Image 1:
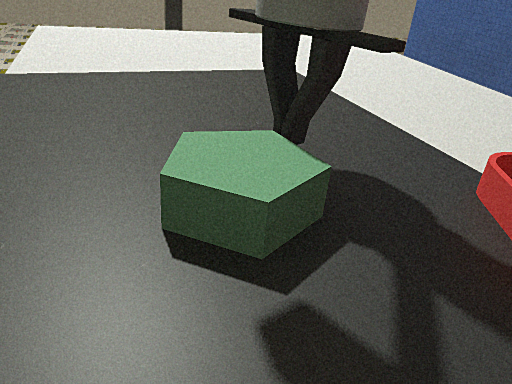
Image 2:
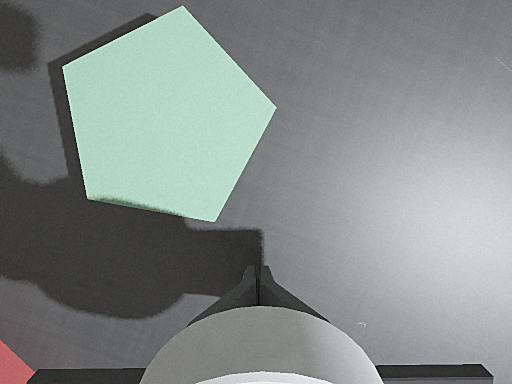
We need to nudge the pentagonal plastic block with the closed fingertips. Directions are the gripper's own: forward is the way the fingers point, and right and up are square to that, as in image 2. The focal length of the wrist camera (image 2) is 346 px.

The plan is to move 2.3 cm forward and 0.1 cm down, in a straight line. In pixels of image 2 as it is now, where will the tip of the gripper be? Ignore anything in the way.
(257, 271)

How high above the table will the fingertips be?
-1.6 cm

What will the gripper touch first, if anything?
The table

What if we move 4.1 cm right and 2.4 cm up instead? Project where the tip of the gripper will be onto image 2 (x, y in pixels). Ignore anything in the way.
(343, 238)
